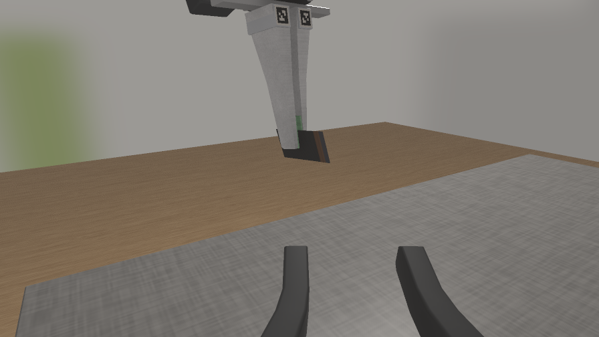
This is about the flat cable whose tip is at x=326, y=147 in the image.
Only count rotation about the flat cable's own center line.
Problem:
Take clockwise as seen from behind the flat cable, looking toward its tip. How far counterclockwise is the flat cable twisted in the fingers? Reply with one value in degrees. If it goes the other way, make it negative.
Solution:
-16
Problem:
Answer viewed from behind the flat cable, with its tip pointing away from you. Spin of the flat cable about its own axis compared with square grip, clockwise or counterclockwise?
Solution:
Clockwise
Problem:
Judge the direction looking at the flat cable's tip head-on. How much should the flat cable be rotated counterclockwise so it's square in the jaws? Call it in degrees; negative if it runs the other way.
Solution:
-16
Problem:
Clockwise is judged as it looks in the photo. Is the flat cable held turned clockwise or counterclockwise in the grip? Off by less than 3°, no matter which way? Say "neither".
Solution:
Counterclockwise
